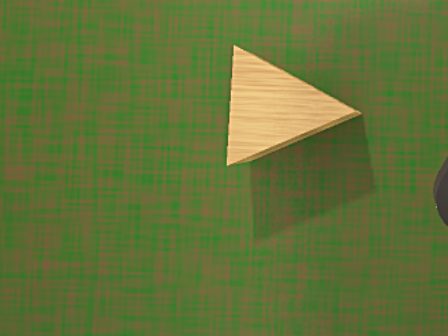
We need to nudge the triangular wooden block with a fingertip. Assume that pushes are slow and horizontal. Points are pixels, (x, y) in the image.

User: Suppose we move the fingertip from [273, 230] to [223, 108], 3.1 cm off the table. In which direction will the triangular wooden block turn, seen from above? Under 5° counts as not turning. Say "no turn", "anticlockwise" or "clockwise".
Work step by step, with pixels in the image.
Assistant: In the image, it goes mostly up.
The center of mass is at [281, 108].
The push's line passes left of the center of mass.
Pushing up, left of the center of mass, turns it clockwise.
Answer: clockwise
